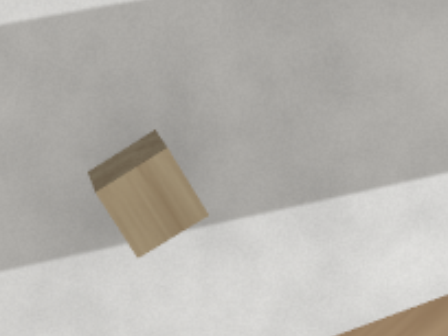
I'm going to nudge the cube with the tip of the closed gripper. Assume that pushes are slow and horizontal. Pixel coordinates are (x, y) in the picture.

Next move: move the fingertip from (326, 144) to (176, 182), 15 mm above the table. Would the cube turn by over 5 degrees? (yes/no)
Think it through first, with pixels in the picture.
In the picture, it goes mostly left.
The center of mass is at (146, 193).
The push's line passes through the center of mass.
Pushing left, through the center of mass, slides it with almost no turn.
Answer: no
